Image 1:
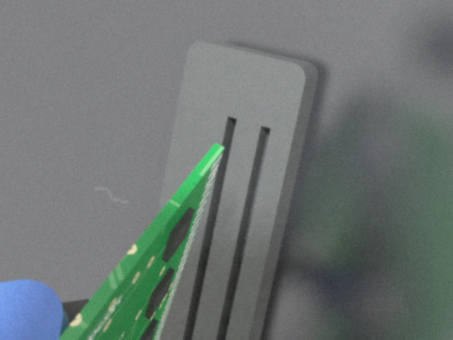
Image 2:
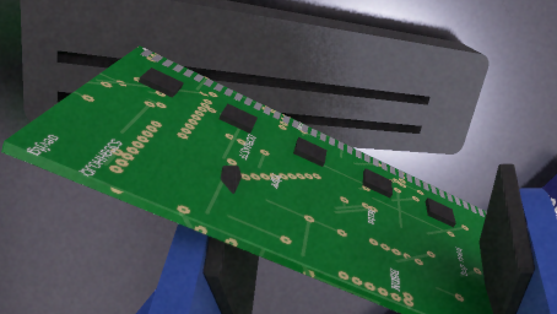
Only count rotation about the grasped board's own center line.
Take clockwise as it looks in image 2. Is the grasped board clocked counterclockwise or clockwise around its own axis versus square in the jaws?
clockwise
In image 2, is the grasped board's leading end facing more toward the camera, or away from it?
away
